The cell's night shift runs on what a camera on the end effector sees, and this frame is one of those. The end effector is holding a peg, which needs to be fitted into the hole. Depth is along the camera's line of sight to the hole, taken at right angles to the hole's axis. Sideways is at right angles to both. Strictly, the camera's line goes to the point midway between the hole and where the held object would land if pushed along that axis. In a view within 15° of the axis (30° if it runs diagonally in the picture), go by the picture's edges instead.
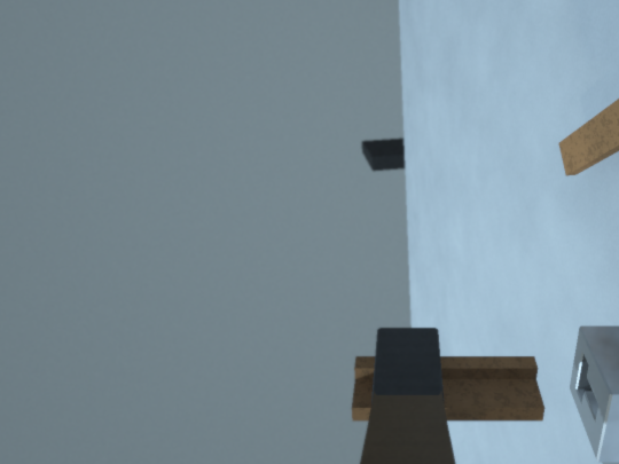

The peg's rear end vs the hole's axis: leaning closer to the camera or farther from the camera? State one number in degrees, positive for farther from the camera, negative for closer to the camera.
0
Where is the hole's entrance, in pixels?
[587, 390]
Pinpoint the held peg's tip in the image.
[537, 393]
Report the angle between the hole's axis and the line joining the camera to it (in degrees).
72°
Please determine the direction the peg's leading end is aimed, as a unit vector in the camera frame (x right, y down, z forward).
[1.00, 0.00, 0.00]
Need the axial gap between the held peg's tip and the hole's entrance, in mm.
11 mm
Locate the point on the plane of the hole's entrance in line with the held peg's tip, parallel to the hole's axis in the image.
[586, 393]
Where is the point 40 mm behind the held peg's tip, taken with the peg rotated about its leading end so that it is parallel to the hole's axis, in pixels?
[364, 393]
